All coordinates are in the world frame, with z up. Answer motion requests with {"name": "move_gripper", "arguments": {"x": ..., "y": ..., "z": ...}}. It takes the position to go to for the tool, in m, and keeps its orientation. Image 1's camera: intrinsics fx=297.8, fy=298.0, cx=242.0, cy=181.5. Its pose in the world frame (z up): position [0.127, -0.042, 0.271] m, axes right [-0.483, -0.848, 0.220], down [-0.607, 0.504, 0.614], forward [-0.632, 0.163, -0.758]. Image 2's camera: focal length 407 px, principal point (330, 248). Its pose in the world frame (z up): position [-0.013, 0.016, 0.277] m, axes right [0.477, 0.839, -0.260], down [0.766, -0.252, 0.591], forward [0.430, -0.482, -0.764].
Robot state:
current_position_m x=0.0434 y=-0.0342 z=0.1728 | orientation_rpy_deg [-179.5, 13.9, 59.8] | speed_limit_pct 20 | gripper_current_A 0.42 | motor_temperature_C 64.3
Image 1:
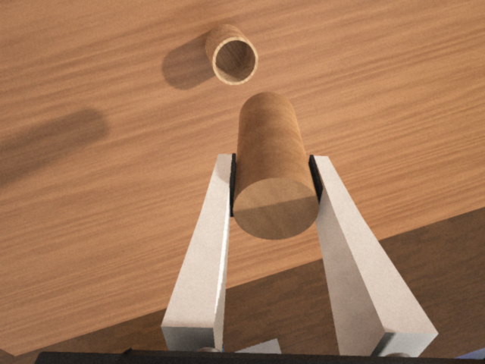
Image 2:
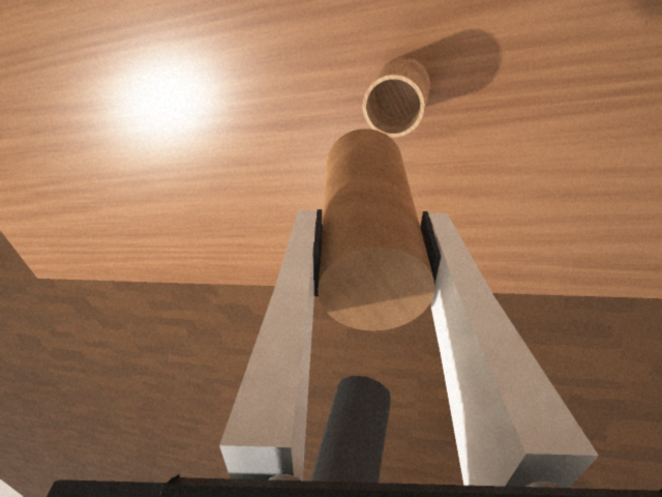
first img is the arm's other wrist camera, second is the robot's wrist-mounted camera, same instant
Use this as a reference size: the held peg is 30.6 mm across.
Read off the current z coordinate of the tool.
0.1728 m

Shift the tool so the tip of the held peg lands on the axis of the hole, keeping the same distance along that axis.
{"name": "move_gripper", "arguments": {"x": 0.0472, "y": -0.0366, "z": 0.1728}}

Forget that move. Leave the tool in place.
{"name": "move_gripper", "arguments": {"x": 0.0434, "y": -0.0342, "z": 0.1728}}
